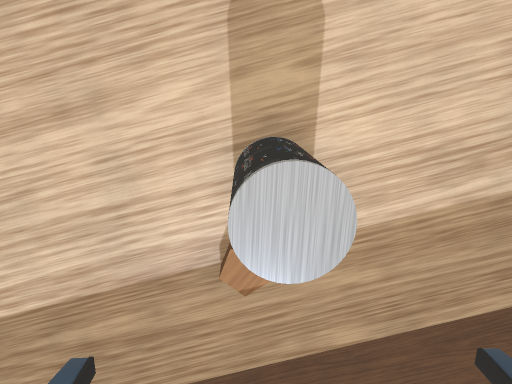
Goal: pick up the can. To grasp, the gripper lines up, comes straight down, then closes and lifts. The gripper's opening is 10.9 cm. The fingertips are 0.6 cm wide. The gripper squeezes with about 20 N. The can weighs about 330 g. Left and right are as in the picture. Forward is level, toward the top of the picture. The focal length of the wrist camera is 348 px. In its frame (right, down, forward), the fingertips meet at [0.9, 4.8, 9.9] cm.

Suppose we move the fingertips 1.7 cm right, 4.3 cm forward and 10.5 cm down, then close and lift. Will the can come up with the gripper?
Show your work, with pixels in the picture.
Open fingertips: [197, 155] and [395, 154]
Their height above the table: 9.9 cm
Way in: clear.
The fingers overlap it by 2.3 cm from their tips.
They meet a corner or a slope.
That's too steep for friction to hold.
Answer: No.
